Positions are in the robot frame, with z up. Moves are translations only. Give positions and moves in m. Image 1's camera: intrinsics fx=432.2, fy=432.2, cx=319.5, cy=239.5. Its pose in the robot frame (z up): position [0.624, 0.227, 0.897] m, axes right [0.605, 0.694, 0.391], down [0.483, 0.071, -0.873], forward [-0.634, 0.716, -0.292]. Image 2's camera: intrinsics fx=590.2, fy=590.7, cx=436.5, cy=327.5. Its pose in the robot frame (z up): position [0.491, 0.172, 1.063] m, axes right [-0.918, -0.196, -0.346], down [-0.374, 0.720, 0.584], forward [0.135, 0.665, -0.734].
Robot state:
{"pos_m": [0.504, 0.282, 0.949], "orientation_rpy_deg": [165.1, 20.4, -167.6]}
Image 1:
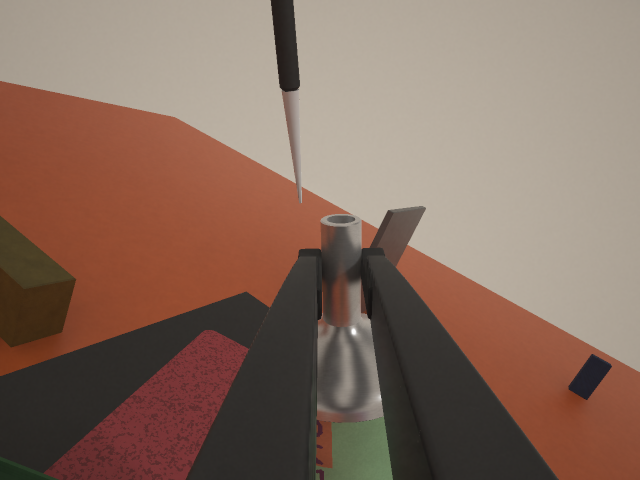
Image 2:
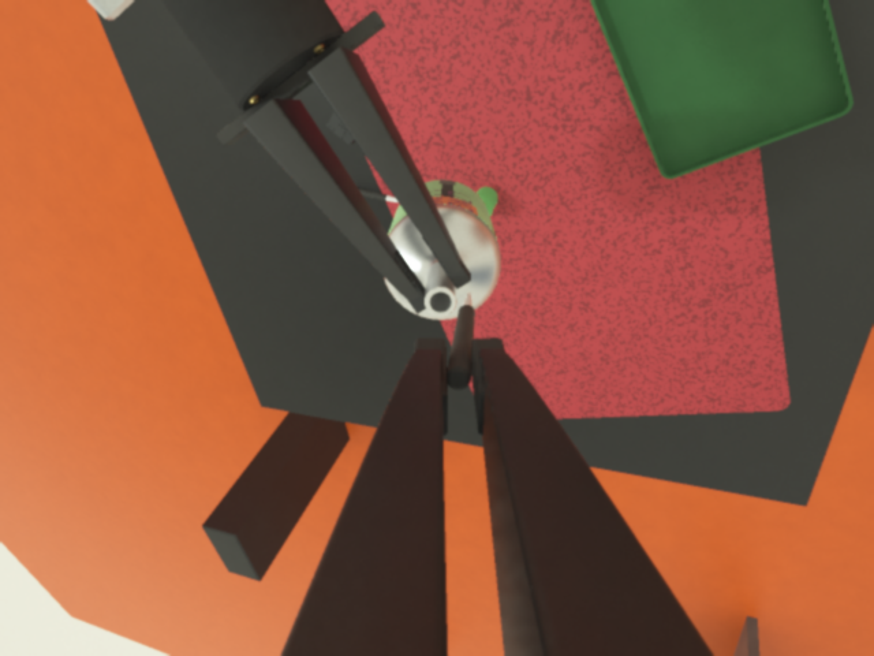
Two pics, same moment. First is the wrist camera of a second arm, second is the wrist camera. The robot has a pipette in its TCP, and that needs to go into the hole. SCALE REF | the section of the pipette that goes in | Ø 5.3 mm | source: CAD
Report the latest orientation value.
[165.1, 20.4, -167.6]
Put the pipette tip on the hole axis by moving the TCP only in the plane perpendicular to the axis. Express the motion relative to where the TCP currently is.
[0.009, 0.009, 0.006]
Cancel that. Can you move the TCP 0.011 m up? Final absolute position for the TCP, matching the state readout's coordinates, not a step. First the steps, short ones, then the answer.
Now at [0.504, 0.282, 0.949]
Move by [0.000, 0.000, 0.011]
x: 0.504 + 0.000 = 0.504
y: 0.282 + 0.000 = 0.282
z: 0.949 + 0.011 = 0.960
So: [0.504, 0.282, 0.960]
